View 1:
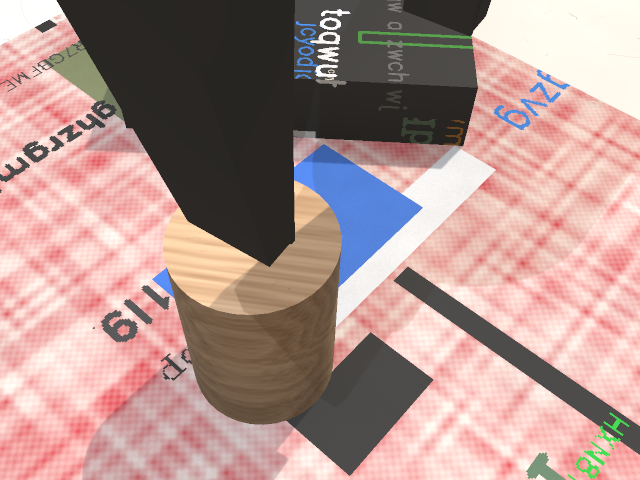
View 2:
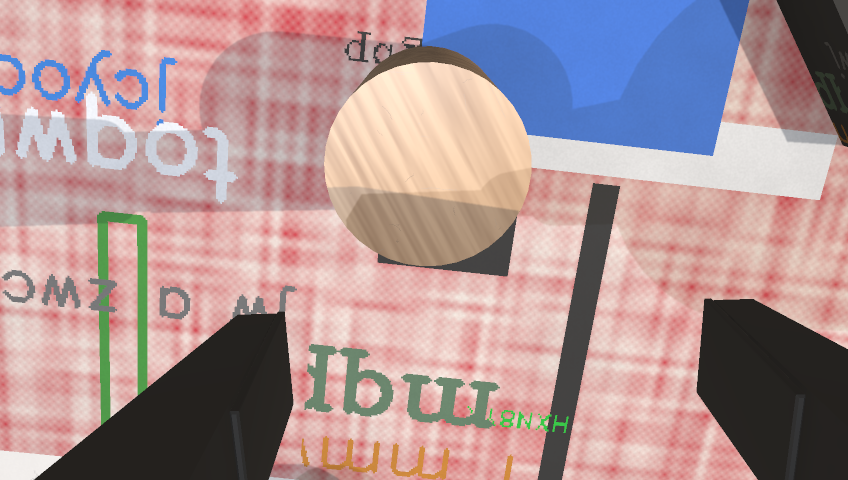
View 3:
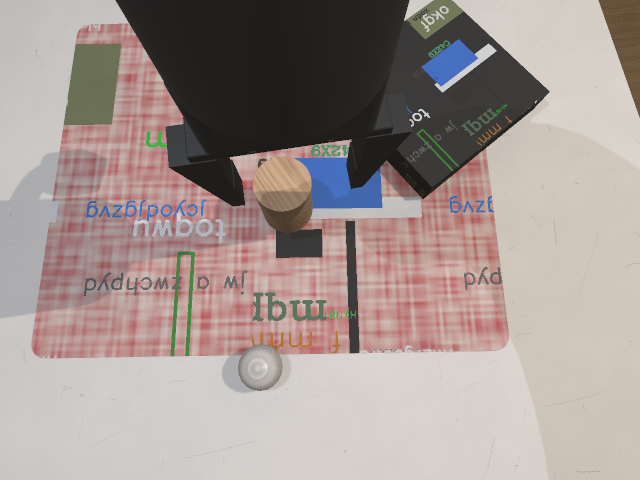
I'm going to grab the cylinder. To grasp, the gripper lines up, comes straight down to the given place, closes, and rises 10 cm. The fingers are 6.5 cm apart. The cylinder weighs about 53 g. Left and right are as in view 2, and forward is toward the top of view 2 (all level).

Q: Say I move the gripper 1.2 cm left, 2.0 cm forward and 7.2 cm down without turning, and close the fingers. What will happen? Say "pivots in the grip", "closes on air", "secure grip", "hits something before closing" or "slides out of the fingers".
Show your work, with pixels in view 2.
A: Open fingertips: (288, 151) and (556, 142)
Their height above the table: 3.4 cm
Way in: clear.
The fingers overlap it by 2.7 cm from their tips.
Width at the pads: 4.2 cm
Once gripped, the pads press on it head-on.
Weight: about 53 g
Center of mass: (427, 142), 0.0 cm horizontally from the middle of where it's gripped
The pads can hold that.
Answer: secure grip

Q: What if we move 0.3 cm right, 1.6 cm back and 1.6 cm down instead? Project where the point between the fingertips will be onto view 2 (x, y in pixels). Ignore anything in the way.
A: (502, 389)

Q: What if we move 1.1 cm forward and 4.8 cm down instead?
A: (475, 204)

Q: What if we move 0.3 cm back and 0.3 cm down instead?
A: (491, 357)
